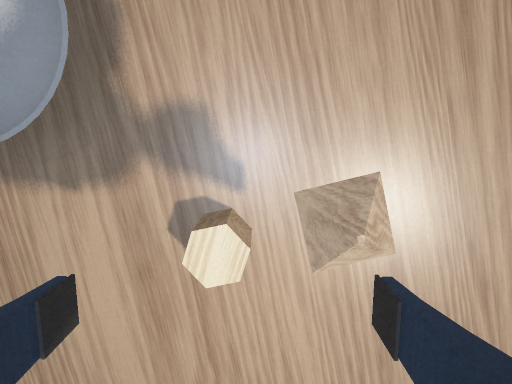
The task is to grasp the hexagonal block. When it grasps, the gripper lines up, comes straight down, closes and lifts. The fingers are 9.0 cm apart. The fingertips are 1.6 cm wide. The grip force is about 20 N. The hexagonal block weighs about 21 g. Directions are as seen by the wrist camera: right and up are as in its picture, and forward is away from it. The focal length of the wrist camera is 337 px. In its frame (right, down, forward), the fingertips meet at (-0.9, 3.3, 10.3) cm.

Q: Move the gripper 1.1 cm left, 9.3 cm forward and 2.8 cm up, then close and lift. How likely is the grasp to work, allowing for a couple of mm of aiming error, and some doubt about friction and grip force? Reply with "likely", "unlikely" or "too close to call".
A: unlikely

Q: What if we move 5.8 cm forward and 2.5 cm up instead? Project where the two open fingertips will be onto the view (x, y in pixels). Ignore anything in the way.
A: (141, 208) and (330, 208)

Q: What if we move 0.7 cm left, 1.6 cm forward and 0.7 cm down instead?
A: (82, 305) and (338, 305)

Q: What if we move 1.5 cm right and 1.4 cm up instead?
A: (127, 253) and (422, 254)

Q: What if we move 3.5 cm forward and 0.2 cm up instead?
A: (122, 267) and (343, 268)

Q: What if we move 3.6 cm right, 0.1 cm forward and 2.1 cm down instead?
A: (195, 365) and (489, 366)
